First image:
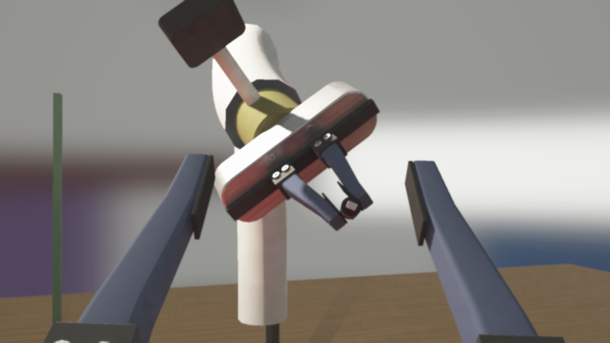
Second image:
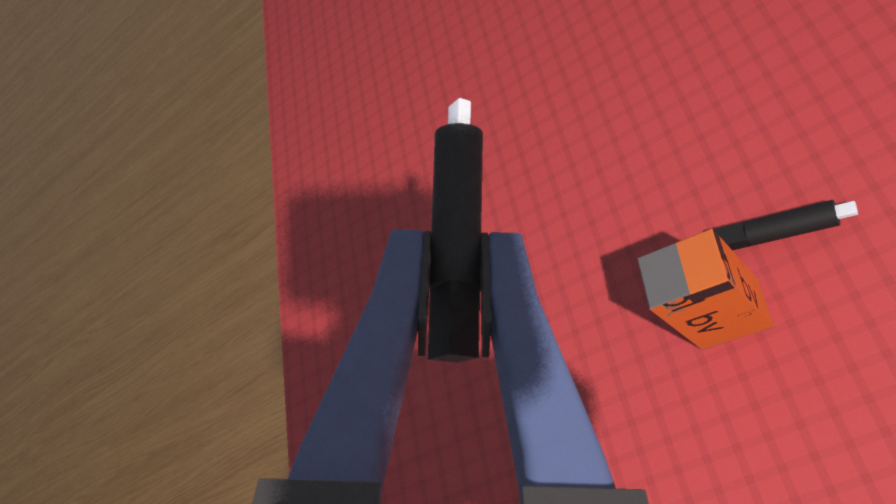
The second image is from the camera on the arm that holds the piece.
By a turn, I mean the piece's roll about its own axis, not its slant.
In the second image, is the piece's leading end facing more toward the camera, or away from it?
Away
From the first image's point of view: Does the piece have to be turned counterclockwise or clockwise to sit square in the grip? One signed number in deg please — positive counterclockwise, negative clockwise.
-29.0
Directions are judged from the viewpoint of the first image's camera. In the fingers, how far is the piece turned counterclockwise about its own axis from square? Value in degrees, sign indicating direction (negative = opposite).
29.0
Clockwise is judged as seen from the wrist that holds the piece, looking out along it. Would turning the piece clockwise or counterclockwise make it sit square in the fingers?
Counterclockwise
